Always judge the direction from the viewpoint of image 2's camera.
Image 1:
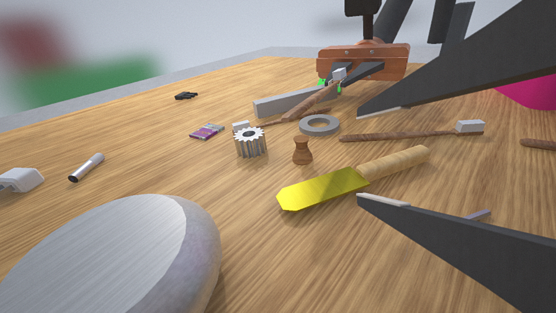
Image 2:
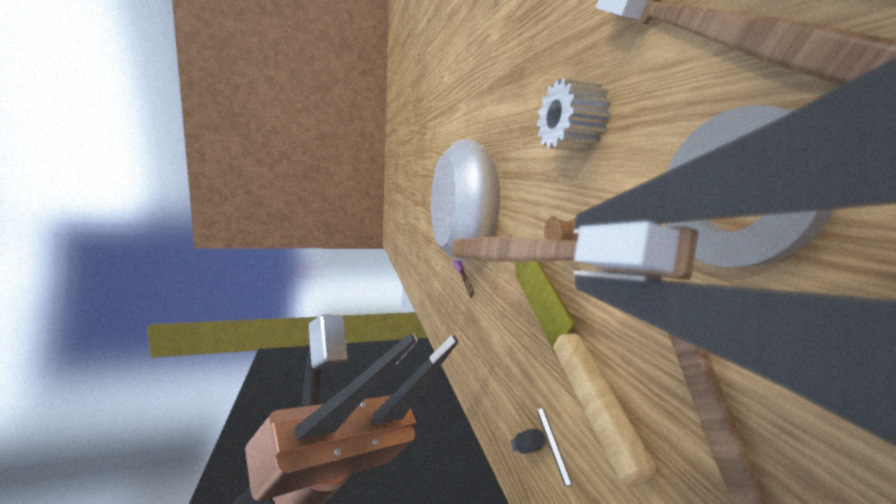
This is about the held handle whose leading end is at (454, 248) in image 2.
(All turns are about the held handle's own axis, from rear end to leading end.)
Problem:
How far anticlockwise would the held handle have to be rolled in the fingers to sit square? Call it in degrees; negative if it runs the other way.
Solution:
11

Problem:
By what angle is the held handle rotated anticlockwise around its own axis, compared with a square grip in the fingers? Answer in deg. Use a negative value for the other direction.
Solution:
-11
